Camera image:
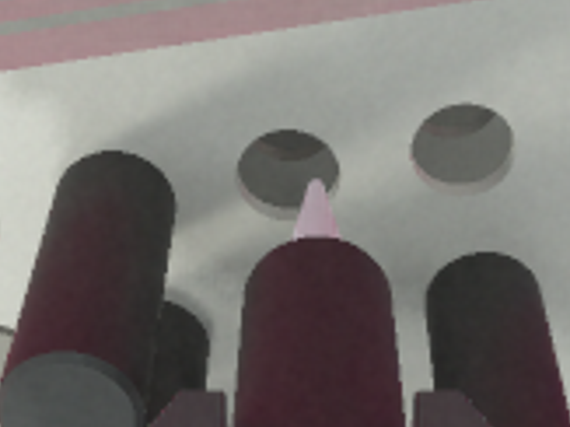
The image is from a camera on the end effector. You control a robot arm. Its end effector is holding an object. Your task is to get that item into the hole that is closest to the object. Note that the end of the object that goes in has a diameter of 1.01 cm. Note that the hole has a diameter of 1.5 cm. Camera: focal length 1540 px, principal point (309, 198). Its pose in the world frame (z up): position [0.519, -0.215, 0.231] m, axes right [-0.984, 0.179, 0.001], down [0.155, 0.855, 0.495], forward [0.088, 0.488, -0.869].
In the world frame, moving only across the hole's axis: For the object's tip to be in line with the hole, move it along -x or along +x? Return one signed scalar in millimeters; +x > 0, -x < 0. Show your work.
Move right ≈ -3.9 mm, along [-0.98, 0.19, 0.00]
Move farther from the camera ≈ 3.6 mm, along [0.19, 0.98, 0.00]
x: -3.9 × -0.98 + 3.6 × 0.19 = 4.5 mm
Answer: 4.5
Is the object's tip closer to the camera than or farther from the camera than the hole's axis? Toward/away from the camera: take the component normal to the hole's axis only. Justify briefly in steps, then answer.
Tip at (315, 186), hole at (288, 176)
Gap along the axis ≈ 9.3 mm
Pushed straight in, it lands at (315, 154)
Its miss has a component of 22.2 px closer to the camera
Scale that way ≈ 6.16 px/mm
Offset = 22.2 / 6.16 = 3.6 mm
Answer: closer
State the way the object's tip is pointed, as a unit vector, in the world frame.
[0.02, 0.10, -1.00]
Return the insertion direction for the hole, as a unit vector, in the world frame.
[0.00, 0.00, -1.00]
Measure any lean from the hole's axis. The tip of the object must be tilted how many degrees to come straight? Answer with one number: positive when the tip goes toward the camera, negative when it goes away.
+6°
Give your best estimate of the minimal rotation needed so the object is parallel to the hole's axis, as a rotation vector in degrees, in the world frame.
[-6, 1, 0]
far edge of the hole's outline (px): (288, 221)
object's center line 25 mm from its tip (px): (317, 267)
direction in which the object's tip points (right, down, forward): [0.00, -0.41, 0.91]
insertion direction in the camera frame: [0.00, -0.50, 0.87]
